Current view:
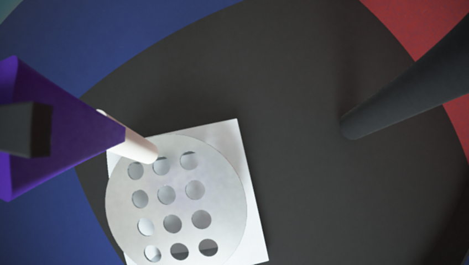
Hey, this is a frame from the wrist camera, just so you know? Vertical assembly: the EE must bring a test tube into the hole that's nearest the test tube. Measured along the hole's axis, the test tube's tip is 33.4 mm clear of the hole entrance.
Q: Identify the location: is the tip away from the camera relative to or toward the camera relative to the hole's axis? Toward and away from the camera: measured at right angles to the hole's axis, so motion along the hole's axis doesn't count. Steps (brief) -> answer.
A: Tip at (148, 153), hole at (161, 165)
Gap along the axis ≈ 33.4 mm
Pushed straight in, it lands at (158, 157)
Its miss has a component of 5.7 px away from the camera
Scale that way ≈ 0.71 px/mm
Offset = 5.7 / 0.71 = 8.0 mm
So: Away

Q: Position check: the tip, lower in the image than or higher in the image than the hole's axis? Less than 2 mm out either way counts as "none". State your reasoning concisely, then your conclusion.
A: Tip at (148, 153), hole at (161, 165)
Gap along the axis ≈ 33.4 mm
Pushed straight in, it lands at (158, 157)
Its miss has a component of 7.3 px up in the image
Scale that way ≈ 0.76 px/mm
Offset = 7.3 / 0.76 = 9.6 mm
So: Higher

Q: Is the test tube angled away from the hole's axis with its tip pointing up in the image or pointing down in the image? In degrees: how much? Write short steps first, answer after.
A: Tip at (148, 153)
50 mm back along its center line: (129, 144)
If it were straight, that would be at (129, 144)
The difference has a component of 0.6 px up in the image
At about 1.07 px/mm, that's 0.6 / 1.07 = 0.6 mm
Its rear end leans asin(0.6 / 50) = 1° that way, so its tip points down in the image
So: 1 degree down
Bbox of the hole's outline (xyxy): [152, 156, 170, 175]
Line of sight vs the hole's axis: 20 degrees
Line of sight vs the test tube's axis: 24 degrees
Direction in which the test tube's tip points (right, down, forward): [-0.02, 0.25, 0.97]
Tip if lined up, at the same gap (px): (152, 163)
